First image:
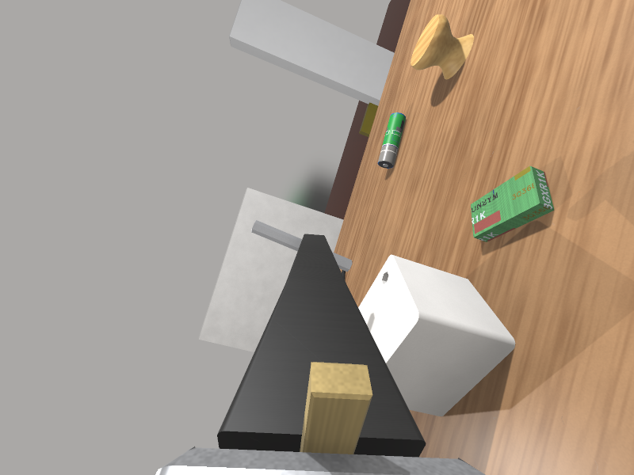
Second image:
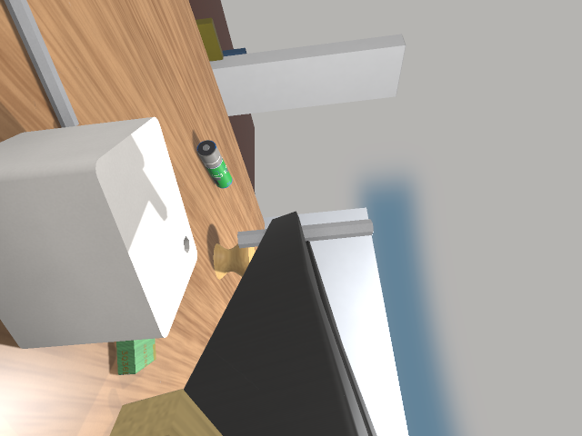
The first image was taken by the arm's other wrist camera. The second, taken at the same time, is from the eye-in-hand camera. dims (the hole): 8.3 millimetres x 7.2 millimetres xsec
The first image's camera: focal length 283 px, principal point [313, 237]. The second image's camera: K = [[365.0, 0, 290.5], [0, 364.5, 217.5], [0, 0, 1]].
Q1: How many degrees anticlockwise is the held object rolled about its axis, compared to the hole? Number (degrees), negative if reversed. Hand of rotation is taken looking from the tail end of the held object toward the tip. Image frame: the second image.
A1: 0
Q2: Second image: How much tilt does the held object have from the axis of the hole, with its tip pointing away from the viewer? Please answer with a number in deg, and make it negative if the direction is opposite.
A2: -6
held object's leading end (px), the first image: [349, 266]
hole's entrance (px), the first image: [385, 277]
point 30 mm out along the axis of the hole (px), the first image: [340, 264]
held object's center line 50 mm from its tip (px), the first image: [273, 234]
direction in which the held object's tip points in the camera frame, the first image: [0.91, 0.39, 0.12]
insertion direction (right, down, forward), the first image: [0.94, 0.30, 0.17]
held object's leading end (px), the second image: [238, 240]
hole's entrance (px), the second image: [186, 244]
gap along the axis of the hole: 24.2 mm
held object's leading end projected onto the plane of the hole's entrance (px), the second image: [187, 244]
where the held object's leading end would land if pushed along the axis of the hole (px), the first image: [385, 276]
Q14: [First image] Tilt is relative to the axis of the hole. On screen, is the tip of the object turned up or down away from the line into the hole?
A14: down
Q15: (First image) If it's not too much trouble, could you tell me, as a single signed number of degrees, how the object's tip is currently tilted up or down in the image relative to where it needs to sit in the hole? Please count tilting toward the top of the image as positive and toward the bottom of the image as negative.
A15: -6°
